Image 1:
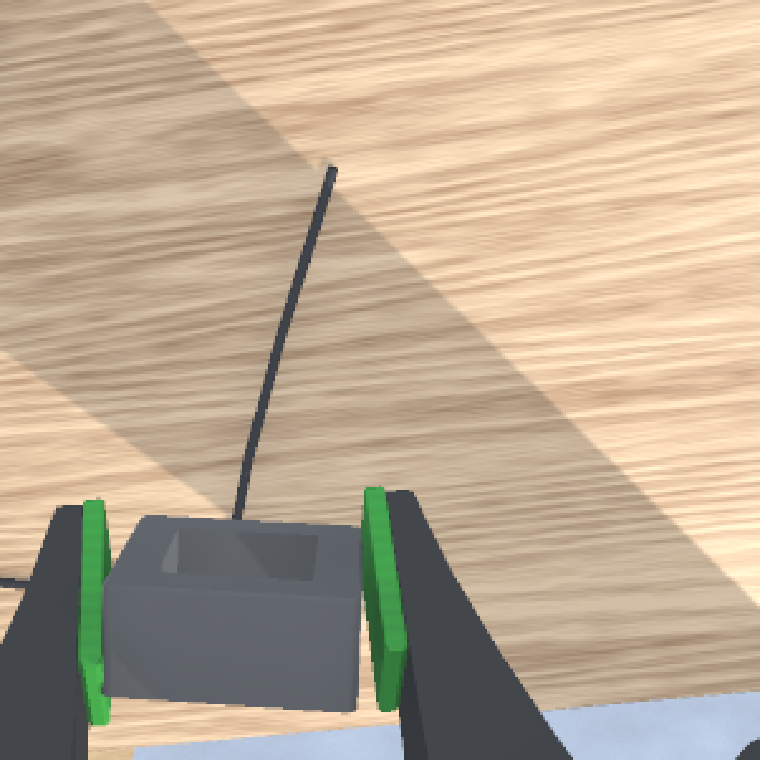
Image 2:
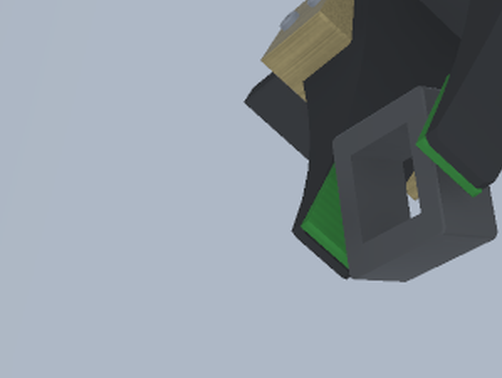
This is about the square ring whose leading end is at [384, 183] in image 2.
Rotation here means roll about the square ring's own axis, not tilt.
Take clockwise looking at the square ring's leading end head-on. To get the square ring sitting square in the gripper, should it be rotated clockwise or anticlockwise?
Anticlockwise

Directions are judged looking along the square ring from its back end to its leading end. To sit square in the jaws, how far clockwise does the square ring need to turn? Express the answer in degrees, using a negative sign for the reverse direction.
7.0
